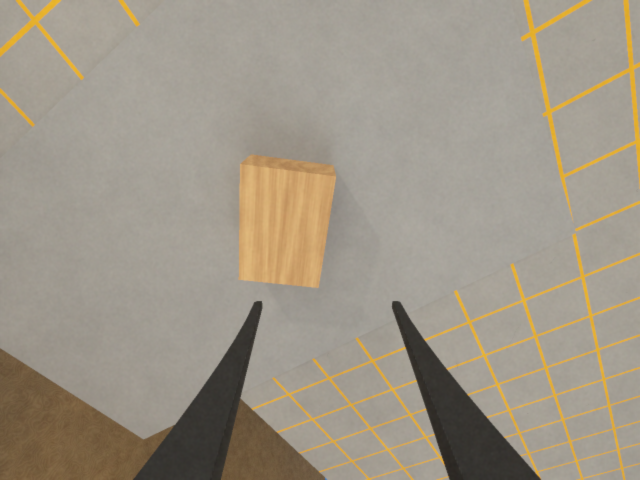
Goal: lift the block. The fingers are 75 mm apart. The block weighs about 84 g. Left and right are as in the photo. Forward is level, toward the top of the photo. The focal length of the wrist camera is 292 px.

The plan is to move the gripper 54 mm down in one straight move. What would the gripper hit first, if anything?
The block

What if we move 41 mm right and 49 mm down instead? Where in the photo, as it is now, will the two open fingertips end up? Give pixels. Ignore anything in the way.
(330, 260) and (433, 260)

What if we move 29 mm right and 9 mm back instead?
(313, 316) and (439, 315)

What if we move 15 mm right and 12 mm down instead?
(289, 291) and (410, 290)

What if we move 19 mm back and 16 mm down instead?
(268, 311) and (383, 311)

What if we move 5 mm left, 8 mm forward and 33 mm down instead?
(262, 262) and (375, 262)

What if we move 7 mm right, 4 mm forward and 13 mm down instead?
(277, 284) and (399, 284)

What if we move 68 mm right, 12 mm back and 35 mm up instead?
(390, 367) and (542, 366)

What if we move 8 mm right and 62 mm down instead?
(285, 252) and (383, 252)
